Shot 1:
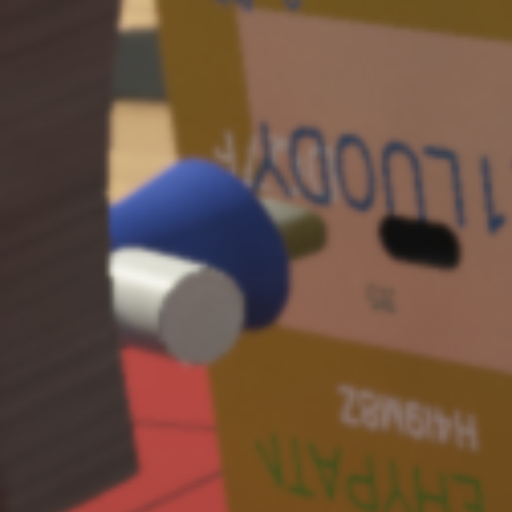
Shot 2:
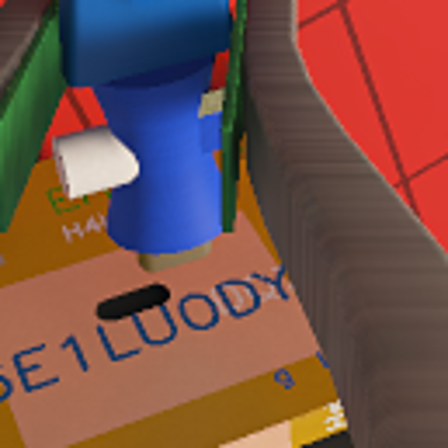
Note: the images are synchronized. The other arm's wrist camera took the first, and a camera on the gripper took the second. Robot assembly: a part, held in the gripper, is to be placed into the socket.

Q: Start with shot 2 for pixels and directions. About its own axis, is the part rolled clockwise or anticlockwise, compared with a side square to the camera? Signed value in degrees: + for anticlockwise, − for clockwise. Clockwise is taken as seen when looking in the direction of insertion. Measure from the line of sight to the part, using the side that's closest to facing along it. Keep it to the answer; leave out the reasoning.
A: 13
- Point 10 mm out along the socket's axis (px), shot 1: (314, 269)
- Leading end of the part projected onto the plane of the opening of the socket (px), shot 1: (371, 203)
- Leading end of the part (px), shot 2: (175, 256)
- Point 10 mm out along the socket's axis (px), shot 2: (126, 243)
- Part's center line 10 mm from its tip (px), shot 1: (179, 259)
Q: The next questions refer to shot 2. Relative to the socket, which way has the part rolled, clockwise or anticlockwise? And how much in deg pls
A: 3 degrees clockwise
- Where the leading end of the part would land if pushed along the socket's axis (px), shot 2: (179, 302)
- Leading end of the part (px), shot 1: (289, 223)
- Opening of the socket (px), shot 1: (419, 242)
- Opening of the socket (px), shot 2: (133, 302)
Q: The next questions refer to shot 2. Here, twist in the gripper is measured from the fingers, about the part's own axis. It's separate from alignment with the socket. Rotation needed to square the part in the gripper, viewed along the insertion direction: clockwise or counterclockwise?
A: Clockwise
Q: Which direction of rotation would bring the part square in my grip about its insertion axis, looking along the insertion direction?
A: Clockwise
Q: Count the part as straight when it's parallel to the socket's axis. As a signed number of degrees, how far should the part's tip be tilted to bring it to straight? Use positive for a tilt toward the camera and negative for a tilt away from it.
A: -4°
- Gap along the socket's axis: 7.8 mm
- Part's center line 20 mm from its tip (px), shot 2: (158, 120)
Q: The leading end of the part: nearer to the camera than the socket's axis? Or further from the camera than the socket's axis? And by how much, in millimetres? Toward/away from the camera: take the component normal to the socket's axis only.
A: 1.0 mm nearer
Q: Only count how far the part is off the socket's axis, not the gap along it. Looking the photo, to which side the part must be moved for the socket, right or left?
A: Left
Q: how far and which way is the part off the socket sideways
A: 5.7 mm right
